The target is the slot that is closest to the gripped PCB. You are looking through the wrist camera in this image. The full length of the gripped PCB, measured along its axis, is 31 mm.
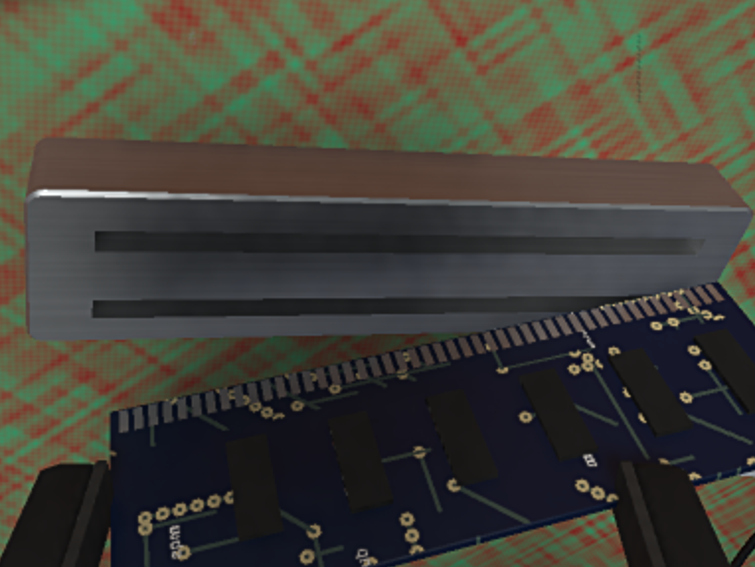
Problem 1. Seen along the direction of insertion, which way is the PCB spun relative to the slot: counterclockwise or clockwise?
It's spun counterclockwise.

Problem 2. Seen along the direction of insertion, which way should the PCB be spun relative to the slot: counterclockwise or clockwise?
It should be spun clockwise.

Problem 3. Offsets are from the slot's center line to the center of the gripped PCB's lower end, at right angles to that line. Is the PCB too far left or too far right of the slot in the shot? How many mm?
Right, 2 mm

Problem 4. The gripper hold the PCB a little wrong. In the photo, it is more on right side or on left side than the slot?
Right side

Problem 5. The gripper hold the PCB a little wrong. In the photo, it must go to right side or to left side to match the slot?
Left side

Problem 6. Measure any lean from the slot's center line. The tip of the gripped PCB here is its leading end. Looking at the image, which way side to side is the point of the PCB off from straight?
Left

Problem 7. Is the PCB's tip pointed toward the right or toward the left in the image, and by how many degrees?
Toward the left, 3°

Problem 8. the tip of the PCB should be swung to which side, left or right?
right

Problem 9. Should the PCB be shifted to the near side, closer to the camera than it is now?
No

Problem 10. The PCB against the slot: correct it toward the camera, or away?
away

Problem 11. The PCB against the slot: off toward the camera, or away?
toward the camera
